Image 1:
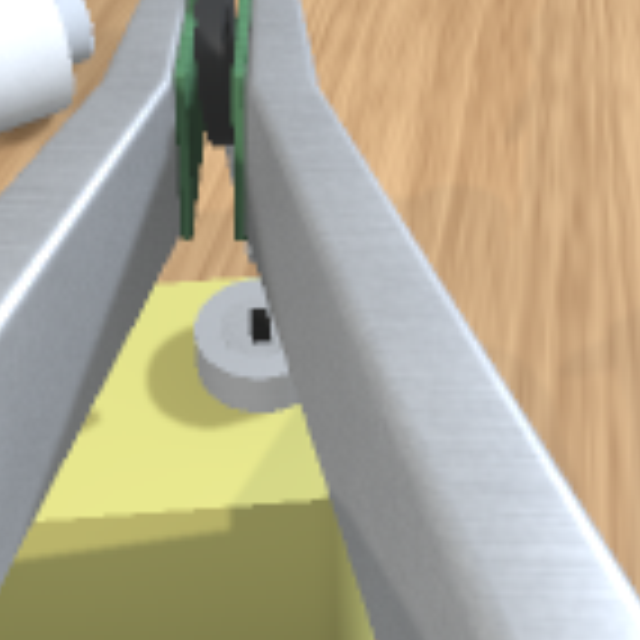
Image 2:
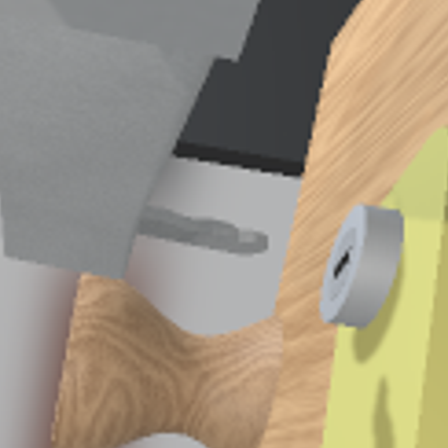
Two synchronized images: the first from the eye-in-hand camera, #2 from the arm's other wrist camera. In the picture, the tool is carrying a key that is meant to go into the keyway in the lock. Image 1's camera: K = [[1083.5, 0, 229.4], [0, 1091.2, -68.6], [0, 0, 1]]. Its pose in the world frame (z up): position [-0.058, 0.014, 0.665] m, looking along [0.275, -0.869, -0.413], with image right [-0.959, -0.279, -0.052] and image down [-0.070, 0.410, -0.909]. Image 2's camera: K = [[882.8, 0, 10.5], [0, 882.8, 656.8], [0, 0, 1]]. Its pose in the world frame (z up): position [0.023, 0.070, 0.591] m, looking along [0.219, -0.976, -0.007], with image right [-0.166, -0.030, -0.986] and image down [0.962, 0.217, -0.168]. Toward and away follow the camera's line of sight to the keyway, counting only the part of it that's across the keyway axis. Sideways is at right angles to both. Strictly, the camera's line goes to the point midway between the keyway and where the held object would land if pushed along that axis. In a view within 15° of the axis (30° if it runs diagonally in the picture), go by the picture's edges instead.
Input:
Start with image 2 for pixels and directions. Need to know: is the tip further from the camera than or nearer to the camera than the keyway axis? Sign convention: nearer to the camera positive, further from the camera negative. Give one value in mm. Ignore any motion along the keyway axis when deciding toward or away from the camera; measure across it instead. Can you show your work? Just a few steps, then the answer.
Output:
Image 2: tip at (265, 244), keyway at (341, 264)
Image 1: tip at (257, 256), keyway at (260, 325)
Let g be the gap along the axis, d the offset away from image 2's camera, and s the offset downward in image 2
s ≈ -1.0 mm
In image 2 it looks 14.0 mm out along the axis: 0.97 g + 0.26 d = 14.0
In image 1 it looks 0.1 mm across the axis (right is positive): 0.52 d - 0.86 s = 0.1
Solving: g = 14.8 mm, d = -1.5 mm
Answer: 1.5
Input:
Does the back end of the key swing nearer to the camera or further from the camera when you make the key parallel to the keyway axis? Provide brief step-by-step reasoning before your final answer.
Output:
If it were straight, the key would be seen about 79° from end-on
It's seen about 67° from end-on
Its back end leans 79 - 67 = 12° nearer to the camera, so its tip points further from the camera
Answer: further
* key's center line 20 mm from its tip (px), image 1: (239, 162)
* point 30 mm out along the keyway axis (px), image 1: (251, 163)
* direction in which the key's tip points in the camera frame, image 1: [0.13, 0.80, 0.58]
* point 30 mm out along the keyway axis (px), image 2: (181, 236)
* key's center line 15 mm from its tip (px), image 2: (188, 228)
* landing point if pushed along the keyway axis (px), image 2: (345, 258)
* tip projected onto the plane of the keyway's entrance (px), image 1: (261, 334)
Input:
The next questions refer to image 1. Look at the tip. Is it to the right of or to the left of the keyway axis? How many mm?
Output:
0.1 mm right
